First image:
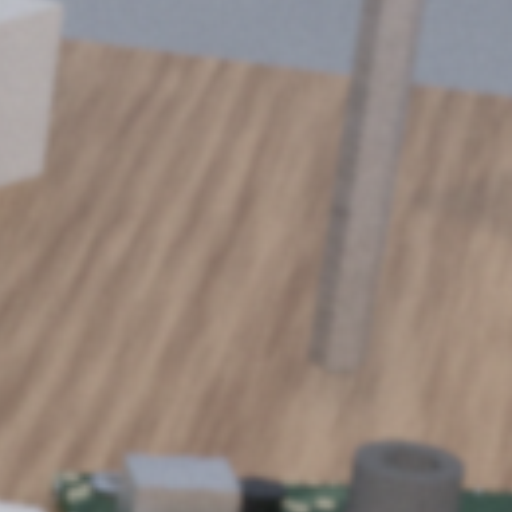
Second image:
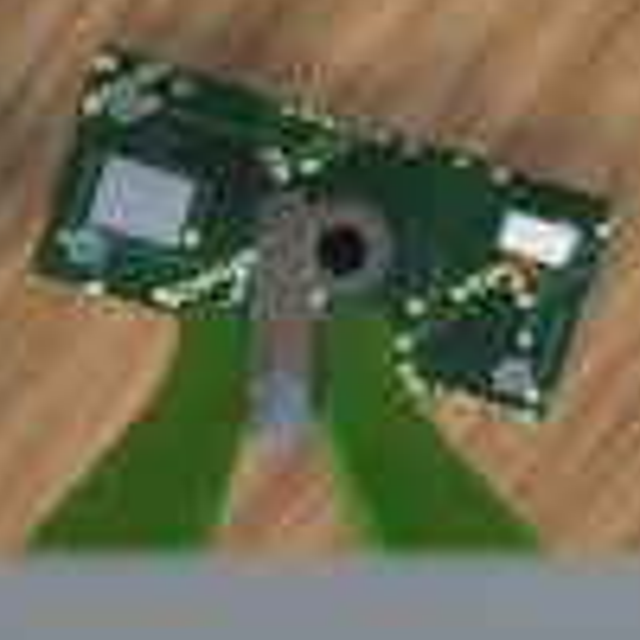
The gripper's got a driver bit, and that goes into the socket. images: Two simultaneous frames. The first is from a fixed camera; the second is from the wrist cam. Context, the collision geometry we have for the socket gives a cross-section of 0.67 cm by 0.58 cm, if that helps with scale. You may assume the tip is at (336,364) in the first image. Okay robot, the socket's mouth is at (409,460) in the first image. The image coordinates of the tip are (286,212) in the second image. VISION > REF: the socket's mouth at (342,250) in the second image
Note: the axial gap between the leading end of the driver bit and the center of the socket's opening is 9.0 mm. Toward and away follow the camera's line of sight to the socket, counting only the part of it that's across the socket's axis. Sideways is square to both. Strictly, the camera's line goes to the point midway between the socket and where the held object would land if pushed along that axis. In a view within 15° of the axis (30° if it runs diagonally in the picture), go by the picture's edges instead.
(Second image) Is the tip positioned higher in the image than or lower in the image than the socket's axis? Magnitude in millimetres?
6.3 mm higher

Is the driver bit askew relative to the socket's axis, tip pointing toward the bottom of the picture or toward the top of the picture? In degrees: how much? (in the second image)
0°

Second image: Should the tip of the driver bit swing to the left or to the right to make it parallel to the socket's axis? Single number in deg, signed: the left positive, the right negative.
0
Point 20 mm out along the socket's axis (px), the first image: (441,283)
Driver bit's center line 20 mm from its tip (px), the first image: (364,185)
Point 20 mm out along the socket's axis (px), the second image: (347,289)
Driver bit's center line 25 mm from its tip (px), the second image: (284,259)
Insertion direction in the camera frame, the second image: [0.00, -0.24, 0.97]
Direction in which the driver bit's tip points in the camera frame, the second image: [0.01, -0.24, 0.97]
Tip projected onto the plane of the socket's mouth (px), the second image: (286,197)
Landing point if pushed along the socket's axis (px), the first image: (323,442)

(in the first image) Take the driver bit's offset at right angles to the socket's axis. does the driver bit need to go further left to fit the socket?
no
